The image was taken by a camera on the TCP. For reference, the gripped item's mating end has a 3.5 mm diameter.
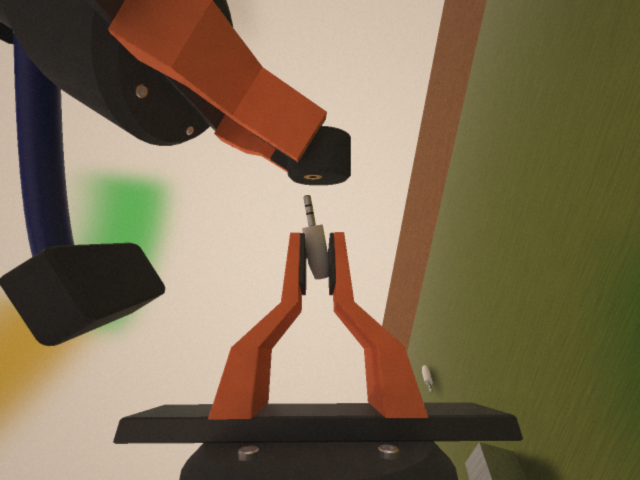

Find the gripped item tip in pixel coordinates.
(306, 195)
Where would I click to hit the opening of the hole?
(313, 177)
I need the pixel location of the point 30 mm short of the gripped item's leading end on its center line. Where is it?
(318, 261)
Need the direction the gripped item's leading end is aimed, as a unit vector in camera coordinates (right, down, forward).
[-0.18, -0.98, -0.03]
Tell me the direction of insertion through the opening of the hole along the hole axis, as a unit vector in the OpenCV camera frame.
[-0.01, -1.00, -0.03]
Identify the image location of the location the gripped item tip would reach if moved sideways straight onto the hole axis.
(313, 195)
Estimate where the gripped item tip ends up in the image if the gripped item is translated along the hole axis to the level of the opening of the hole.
(306, 177)
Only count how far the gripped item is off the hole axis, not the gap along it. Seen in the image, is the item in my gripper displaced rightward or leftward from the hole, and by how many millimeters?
Leftward, 2.8 mm
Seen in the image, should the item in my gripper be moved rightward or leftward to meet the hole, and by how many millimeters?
Rightward, 2.8 mm
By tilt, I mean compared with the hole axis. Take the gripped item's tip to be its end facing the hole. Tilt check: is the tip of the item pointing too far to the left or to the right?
left
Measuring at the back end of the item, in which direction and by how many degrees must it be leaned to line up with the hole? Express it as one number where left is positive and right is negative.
+10°
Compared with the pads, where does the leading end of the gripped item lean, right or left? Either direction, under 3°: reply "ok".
Left
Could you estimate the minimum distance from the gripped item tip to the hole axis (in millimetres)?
2.9 mm
